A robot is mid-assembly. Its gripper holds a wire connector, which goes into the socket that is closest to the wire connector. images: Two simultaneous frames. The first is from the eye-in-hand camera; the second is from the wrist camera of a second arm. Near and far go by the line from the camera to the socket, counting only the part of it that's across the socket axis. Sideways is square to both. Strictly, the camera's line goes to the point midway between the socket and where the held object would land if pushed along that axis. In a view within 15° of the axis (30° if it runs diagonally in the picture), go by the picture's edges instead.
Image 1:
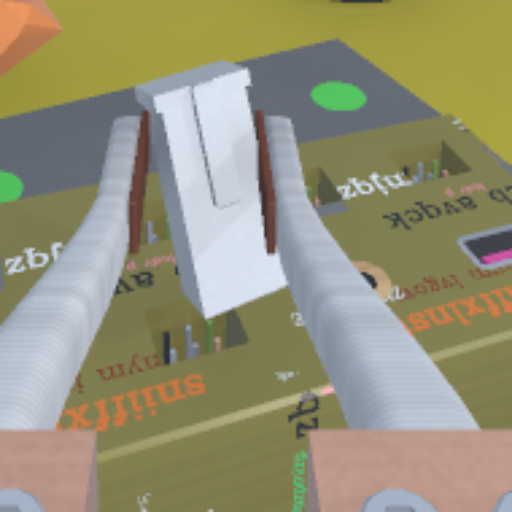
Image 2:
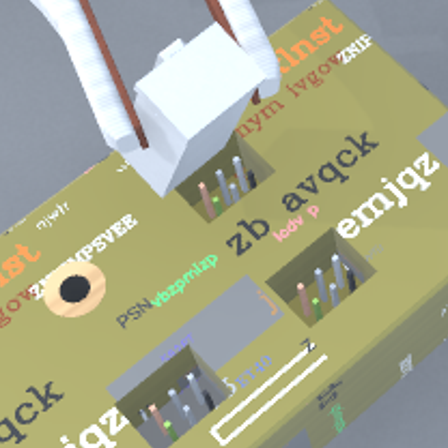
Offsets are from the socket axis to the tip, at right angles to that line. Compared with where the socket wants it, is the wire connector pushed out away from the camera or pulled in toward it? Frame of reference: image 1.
Pulled in

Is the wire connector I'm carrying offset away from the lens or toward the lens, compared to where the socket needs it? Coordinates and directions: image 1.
It's offset toward the lens.

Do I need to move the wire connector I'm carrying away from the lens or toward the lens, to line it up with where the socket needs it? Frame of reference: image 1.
I need to move it away from the lens.

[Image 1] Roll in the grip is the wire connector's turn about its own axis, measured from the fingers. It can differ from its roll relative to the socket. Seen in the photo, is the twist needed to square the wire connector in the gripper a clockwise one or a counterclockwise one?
It's a clockwise twist.

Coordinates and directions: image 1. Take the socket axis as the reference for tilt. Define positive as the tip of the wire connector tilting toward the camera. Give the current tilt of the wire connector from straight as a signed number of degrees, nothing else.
17

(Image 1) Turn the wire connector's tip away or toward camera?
away

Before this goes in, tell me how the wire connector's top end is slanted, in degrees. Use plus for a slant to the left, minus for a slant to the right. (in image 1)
+12°

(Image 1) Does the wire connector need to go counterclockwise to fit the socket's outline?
No

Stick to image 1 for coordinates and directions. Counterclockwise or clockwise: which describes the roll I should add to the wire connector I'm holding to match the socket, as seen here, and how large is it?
Clockwise, 4°.

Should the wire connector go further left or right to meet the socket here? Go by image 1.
left
